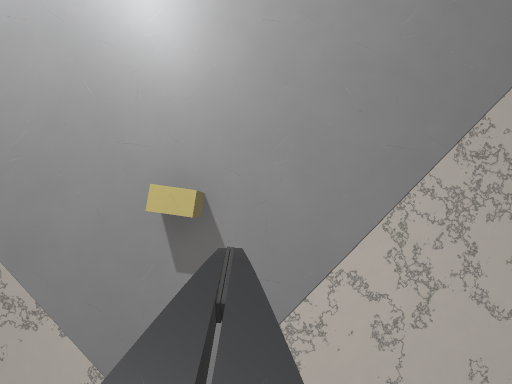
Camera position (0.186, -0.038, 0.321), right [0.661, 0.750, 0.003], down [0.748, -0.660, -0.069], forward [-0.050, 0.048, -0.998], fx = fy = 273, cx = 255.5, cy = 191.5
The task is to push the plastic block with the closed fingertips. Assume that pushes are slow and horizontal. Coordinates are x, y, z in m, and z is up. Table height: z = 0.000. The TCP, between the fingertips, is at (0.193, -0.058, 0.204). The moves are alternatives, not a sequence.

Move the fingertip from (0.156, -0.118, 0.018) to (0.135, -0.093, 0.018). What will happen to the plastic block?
It slides, and turns counterclockwise by about 15° (seen from above).

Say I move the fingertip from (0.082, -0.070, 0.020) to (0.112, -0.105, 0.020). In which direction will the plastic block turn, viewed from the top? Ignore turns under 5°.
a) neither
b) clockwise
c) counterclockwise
c

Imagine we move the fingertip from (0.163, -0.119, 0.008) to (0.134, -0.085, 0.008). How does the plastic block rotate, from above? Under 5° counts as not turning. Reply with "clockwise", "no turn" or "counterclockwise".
counterclockwise

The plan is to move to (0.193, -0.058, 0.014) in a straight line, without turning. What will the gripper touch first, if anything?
Nothing

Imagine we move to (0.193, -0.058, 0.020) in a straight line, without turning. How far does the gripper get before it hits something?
All the way
